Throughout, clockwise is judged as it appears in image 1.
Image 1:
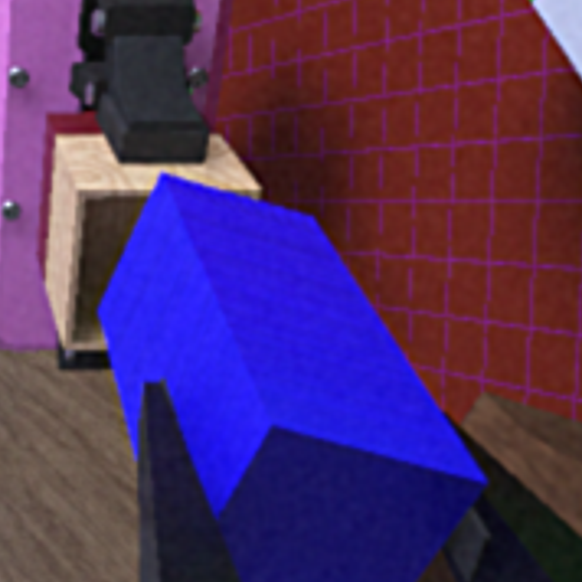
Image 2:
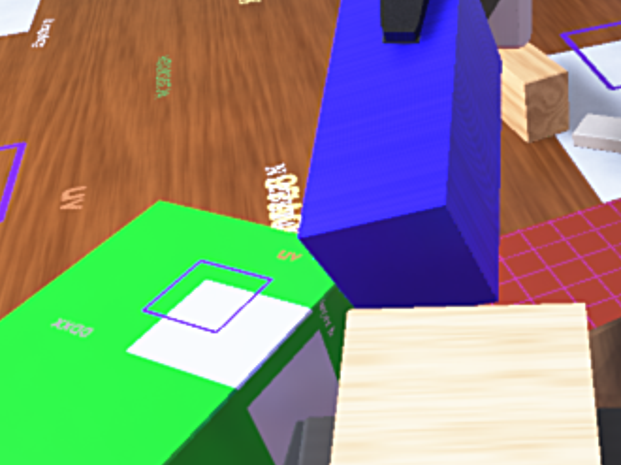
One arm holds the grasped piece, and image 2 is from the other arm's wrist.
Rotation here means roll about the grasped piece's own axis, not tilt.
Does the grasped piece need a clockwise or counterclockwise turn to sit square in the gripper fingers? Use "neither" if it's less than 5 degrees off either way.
Counterclockwise
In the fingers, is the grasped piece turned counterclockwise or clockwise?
Clockwise
